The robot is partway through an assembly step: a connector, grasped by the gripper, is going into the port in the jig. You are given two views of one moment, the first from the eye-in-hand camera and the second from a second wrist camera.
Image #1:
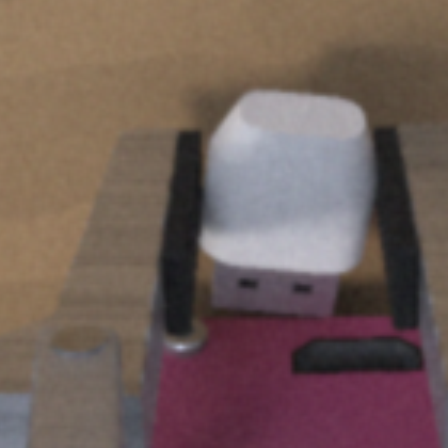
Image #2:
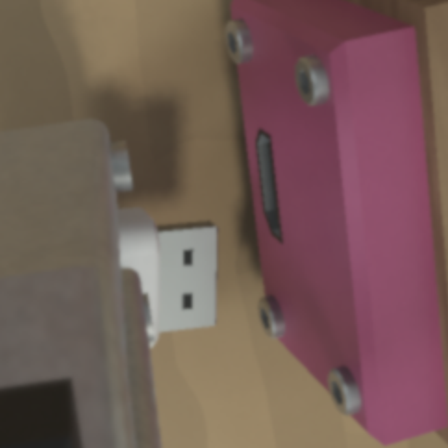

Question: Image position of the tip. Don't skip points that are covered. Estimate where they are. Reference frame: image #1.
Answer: (270,300)
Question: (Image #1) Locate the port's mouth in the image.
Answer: (357,355)
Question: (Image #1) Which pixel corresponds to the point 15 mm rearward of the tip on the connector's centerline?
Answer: (287,201)
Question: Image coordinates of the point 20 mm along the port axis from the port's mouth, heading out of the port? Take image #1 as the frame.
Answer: (358,228)
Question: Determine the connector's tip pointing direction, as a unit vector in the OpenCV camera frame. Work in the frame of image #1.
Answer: [-0.15, 0.88, 0.44]
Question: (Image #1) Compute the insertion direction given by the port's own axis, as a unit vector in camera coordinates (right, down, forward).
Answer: [-0.01, 0.89, 0.45]
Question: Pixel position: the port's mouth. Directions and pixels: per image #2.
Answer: (268,183)
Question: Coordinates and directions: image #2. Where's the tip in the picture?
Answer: (212,270)
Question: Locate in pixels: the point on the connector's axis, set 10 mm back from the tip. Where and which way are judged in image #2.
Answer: (141,277)
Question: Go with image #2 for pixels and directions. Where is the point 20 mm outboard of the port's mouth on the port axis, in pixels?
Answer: (129,217)
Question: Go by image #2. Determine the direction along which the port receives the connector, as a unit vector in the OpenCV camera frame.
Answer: [0.95, -0.19, 0.26]
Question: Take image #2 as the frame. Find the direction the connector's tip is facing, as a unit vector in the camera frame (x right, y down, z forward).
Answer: [0.96, -0.04, 0.29]
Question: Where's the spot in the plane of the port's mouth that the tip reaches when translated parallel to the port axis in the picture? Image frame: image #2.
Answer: (277,253)
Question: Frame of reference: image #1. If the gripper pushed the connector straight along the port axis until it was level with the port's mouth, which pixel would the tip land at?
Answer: (272,359)
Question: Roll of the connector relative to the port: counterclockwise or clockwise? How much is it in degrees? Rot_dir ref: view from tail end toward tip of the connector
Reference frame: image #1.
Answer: 1° counterclockwise
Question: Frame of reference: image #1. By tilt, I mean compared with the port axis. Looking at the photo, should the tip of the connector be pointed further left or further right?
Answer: It should be pointed further right.
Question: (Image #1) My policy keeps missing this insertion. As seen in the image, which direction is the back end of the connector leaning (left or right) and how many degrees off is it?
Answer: Right, 9 degrees
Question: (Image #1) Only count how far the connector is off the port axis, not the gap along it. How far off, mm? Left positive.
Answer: 10 mm
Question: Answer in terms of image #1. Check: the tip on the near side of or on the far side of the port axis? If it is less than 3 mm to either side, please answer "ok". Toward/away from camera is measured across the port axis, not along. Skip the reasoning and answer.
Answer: ok
